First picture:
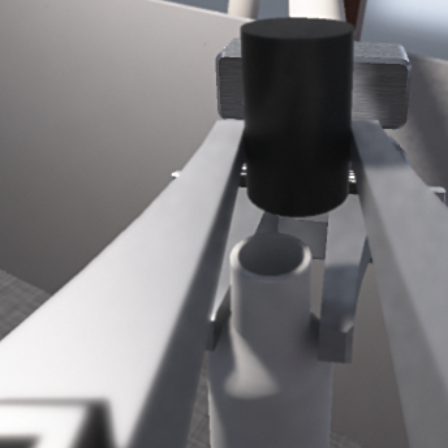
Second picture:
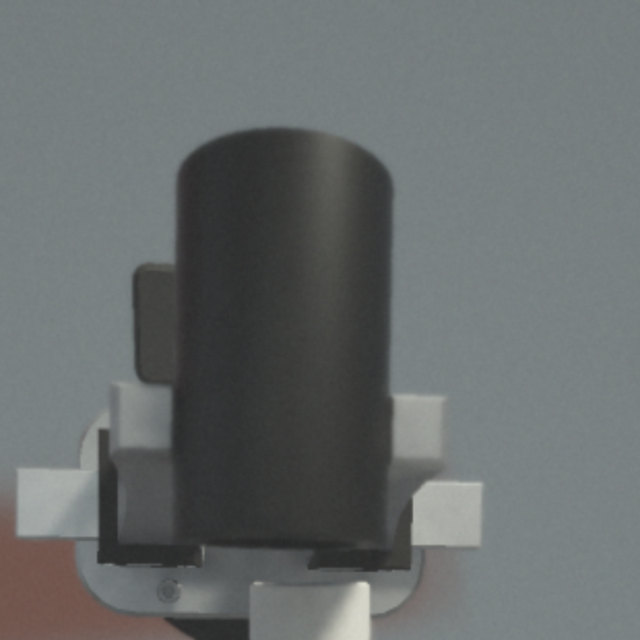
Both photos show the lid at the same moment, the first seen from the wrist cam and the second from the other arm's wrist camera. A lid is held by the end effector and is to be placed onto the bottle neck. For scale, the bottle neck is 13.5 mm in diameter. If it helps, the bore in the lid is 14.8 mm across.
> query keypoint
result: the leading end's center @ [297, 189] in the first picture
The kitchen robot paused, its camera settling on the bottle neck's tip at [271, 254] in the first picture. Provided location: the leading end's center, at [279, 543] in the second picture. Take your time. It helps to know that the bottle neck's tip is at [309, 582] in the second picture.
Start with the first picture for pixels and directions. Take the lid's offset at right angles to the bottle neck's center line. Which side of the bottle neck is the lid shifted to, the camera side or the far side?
The far side, 15.1 mm.

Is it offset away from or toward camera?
Away

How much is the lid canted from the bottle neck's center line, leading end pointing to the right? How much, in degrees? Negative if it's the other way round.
1

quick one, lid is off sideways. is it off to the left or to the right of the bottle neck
to the right

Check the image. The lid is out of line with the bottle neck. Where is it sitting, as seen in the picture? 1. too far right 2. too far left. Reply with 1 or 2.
1

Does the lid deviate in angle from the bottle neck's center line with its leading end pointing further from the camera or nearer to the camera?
Further

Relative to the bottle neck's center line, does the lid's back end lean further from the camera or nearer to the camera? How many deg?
Nearer, 2°
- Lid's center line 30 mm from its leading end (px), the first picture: [297, 36]
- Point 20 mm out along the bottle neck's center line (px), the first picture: [271, 142]
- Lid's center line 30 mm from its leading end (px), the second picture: [285, 213]
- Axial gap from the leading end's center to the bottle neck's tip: 3.8 mm
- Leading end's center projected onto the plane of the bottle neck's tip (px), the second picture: [279, 585]
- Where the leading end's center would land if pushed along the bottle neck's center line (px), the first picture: [297, 207]

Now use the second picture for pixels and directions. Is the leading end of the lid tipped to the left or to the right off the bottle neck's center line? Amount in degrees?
Left, 1°
